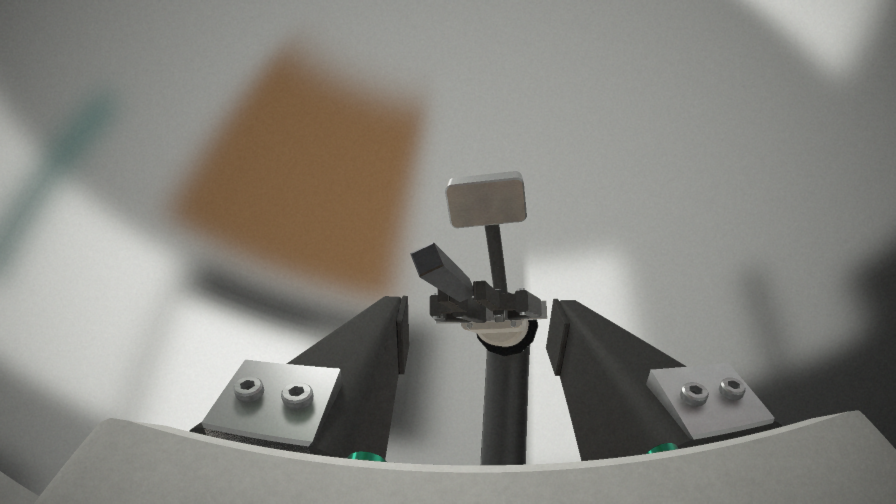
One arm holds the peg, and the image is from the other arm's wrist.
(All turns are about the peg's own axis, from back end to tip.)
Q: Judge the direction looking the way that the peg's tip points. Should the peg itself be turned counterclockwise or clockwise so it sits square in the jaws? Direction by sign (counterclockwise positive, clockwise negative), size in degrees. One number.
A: 22
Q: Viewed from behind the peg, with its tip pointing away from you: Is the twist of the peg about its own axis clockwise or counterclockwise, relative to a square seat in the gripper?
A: clockwise
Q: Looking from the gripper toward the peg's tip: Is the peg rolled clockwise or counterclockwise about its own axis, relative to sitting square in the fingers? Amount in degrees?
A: 22° clockwise
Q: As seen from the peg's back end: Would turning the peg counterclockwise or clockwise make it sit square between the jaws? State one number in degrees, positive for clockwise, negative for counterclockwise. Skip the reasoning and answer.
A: -22
